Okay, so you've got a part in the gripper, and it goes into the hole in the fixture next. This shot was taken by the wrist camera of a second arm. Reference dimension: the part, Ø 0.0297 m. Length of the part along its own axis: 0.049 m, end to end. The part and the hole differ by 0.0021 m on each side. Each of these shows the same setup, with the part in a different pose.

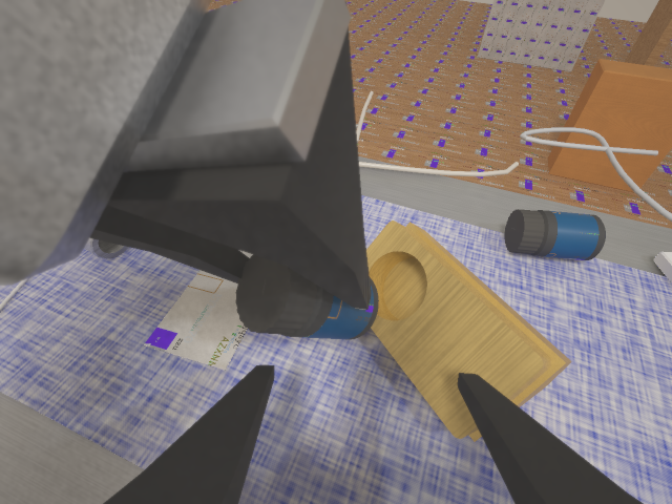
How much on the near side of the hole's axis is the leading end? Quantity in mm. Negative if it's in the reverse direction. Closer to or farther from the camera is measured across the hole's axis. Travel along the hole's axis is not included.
-3
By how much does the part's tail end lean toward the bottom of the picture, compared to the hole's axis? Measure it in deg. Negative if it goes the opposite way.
0
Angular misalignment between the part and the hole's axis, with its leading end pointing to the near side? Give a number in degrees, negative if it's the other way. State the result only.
2
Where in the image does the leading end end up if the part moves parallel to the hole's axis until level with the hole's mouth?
(384, 309)

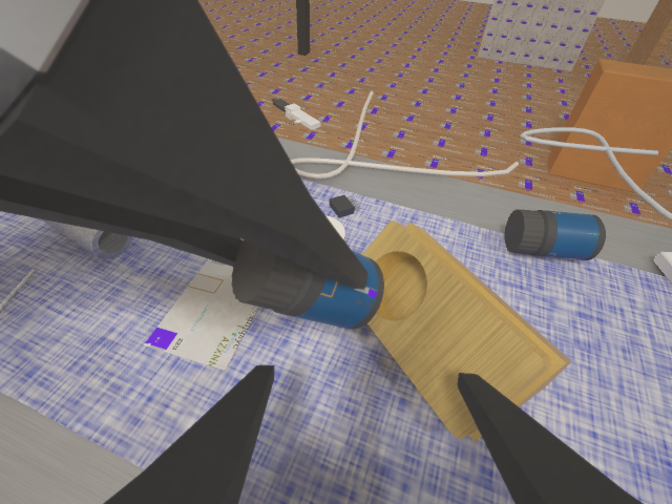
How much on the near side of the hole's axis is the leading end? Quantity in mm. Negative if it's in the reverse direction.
4
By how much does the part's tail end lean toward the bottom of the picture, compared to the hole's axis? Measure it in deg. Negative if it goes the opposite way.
-4
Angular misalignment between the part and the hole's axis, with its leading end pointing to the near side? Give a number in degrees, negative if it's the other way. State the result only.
11
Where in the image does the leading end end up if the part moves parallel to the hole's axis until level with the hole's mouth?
(399, 301)

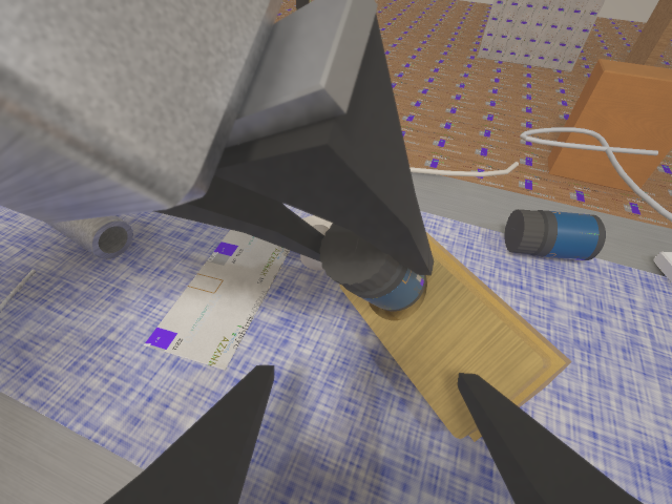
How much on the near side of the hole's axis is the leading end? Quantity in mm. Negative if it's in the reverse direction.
2
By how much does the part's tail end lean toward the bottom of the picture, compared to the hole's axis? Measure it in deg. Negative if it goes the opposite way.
-9
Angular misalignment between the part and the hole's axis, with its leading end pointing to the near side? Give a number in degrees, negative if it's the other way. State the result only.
-9
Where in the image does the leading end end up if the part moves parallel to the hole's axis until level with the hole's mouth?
(398, 281)

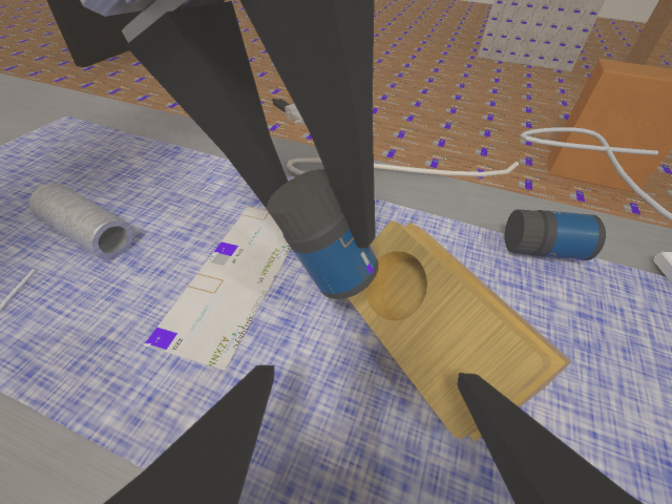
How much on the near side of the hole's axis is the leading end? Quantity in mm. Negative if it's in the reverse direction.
-11
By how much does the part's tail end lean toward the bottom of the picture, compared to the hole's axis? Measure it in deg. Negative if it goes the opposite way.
-34
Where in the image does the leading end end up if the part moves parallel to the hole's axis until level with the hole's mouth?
(374, 283)

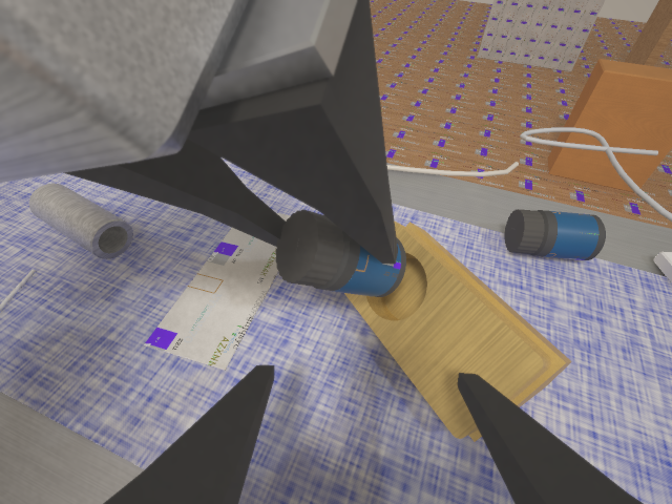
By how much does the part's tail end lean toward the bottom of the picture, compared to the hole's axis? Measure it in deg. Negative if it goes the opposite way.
4
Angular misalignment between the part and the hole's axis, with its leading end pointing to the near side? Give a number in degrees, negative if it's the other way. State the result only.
10
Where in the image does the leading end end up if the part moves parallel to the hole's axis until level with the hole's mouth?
(396, 270)

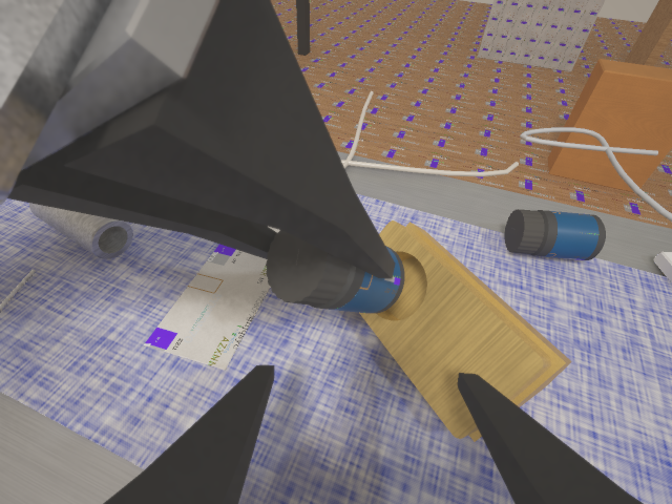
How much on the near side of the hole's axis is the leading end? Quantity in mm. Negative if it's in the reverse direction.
4
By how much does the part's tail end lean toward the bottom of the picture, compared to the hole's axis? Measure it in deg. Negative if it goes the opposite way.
1
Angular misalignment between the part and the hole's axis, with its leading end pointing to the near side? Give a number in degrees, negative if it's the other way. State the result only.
0
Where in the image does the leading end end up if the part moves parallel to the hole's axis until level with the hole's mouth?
(401, 286)

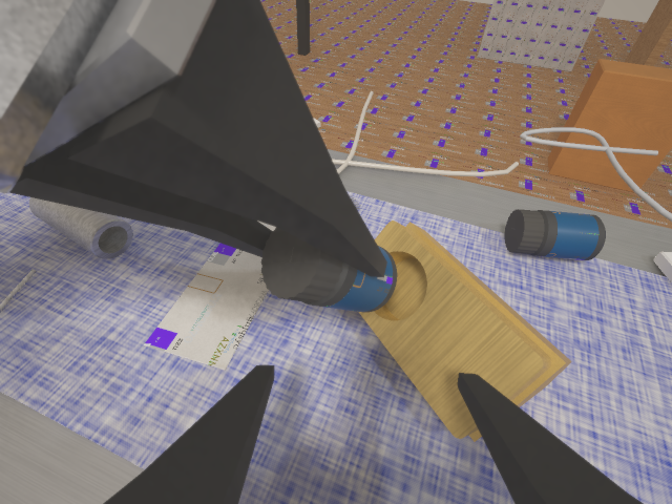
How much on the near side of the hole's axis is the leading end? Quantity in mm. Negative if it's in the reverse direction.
0
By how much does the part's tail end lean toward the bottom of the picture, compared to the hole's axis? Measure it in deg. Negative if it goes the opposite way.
0
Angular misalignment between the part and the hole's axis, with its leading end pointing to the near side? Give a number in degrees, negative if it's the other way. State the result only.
0
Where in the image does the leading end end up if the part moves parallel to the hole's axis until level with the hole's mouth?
(394, 285)

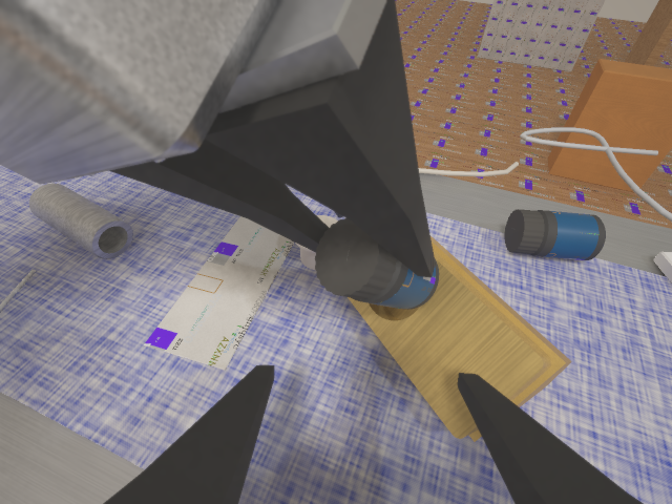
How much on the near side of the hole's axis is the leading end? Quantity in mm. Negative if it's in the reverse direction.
10
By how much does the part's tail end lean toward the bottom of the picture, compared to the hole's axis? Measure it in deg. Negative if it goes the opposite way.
0
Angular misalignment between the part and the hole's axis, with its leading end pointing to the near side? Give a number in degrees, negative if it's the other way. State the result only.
0
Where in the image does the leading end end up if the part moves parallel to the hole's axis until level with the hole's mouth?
(415, 278)
